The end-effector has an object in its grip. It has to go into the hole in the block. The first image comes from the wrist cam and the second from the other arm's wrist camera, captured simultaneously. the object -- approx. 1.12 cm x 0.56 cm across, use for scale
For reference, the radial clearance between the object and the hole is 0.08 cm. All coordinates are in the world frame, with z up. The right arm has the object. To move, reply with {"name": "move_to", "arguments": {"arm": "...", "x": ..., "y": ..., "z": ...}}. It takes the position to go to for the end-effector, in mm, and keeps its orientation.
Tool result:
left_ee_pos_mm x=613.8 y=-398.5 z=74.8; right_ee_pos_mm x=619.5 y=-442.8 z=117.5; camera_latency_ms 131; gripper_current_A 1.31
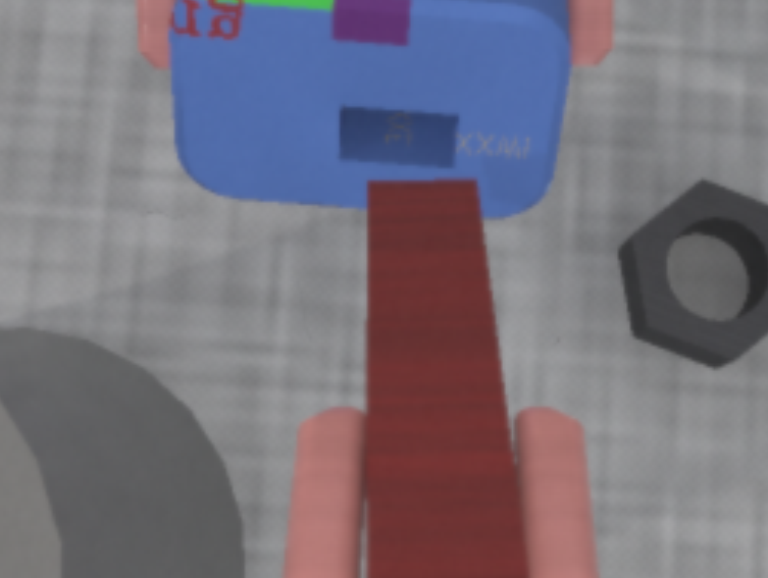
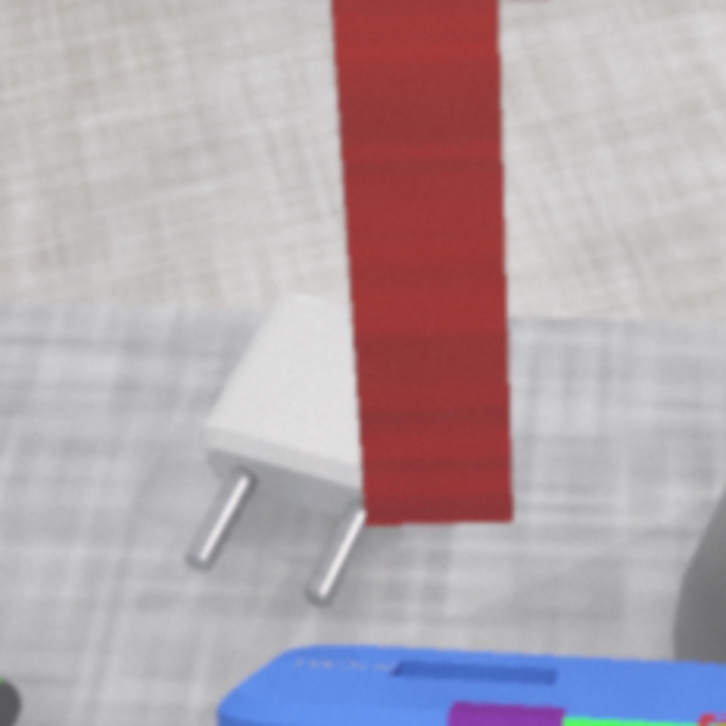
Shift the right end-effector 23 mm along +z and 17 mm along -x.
{"name": "move_to", "arguments": {"arm": "right", "x": 602.5, "y": -442.8, "z": 140.5}}
